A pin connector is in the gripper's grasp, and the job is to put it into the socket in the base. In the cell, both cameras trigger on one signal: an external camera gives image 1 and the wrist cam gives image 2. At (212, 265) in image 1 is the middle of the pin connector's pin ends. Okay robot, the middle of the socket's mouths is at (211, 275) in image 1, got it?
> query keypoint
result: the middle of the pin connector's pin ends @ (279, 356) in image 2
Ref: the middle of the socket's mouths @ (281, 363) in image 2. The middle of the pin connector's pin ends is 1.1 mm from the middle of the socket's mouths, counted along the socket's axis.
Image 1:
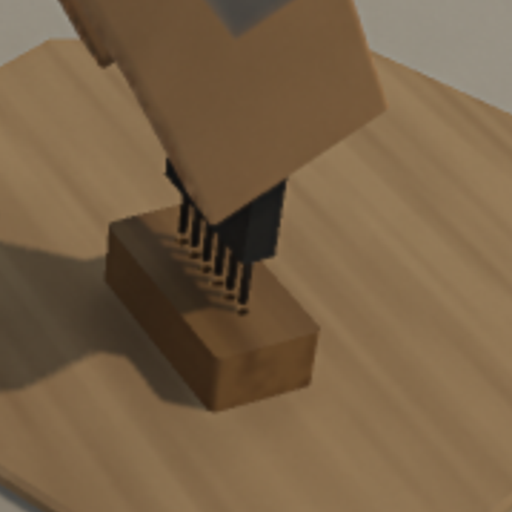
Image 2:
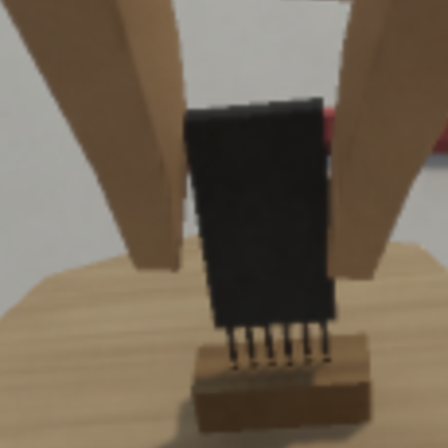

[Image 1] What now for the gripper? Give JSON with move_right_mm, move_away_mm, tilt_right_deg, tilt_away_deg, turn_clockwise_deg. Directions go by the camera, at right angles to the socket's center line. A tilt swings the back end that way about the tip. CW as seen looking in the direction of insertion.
{"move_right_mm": 0.0, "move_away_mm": 0.0, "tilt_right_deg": 0, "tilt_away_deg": 0, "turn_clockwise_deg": 0}
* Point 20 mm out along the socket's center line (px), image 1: (232, 103)
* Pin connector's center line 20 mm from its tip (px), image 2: (264, 221)
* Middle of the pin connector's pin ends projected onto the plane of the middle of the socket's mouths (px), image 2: (280, 363)
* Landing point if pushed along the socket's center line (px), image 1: (211, 275)
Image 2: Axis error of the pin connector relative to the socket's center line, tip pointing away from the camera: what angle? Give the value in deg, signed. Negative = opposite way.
0.0
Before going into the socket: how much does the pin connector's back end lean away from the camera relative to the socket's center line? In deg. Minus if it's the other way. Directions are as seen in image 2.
0.0
